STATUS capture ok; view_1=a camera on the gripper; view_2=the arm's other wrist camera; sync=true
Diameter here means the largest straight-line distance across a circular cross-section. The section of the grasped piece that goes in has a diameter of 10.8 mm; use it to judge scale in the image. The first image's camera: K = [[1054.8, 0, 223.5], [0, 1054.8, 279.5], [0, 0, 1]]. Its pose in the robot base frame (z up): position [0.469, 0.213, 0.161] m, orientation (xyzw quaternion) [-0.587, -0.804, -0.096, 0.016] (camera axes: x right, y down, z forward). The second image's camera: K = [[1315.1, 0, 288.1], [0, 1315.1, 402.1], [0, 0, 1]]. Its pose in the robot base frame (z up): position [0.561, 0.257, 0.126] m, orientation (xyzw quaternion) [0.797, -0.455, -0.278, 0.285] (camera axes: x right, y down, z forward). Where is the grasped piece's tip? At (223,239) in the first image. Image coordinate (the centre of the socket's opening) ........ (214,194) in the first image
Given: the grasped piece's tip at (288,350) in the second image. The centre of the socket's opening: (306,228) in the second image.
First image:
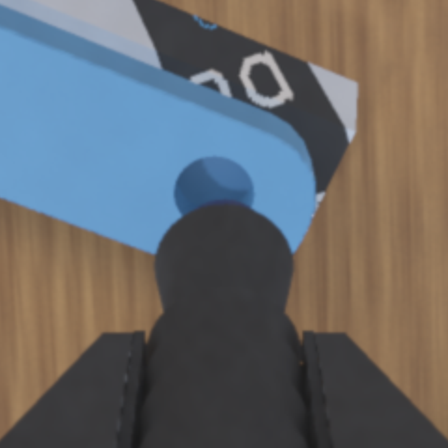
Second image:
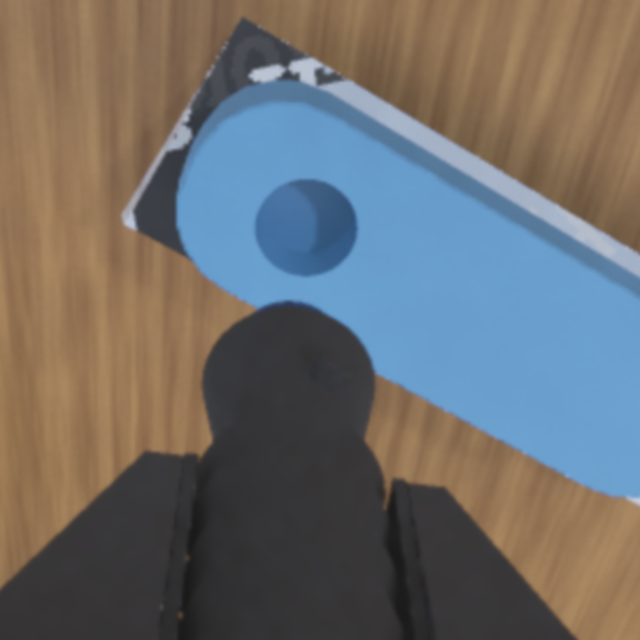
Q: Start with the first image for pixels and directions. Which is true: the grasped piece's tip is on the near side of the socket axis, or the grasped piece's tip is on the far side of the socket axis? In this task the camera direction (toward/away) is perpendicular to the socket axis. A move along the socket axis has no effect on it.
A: Near side
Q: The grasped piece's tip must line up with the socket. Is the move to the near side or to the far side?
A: Far side
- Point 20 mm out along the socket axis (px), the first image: (212,257)
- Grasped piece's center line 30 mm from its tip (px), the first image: (223,376)
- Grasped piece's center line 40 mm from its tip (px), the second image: (288,600)
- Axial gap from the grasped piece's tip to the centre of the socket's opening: 23.2 mm
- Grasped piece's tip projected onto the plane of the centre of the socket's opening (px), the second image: (288,260)
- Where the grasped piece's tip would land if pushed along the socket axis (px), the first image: (223,167)
